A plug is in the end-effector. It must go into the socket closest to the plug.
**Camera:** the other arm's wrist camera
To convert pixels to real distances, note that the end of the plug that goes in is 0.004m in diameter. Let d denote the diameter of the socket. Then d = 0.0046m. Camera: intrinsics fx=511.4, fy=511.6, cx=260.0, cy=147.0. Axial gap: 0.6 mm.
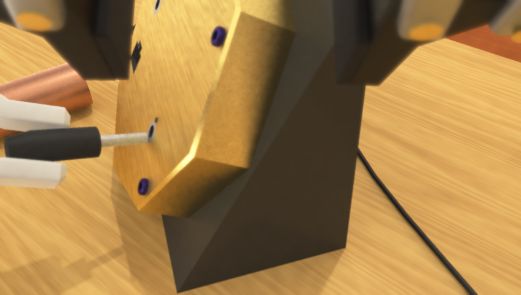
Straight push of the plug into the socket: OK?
No. Tilt the plug's back end 16 deg toward the top of the picture and 7 deg further from the camera, pivoting on its tip. Move the plug 3 mm toward the top of the picture and 1 mm nearer to the camera. Then guide it straight in.
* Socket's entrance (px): (151, 131)
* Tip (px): (147, 137)
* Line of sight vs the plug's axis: 66 deg
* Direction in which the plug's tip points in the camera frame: [0.81, -0.08, 0.59]
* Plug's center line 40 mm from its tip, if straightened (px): (24, 110)
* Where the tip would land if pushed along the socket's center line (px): (148, 138)
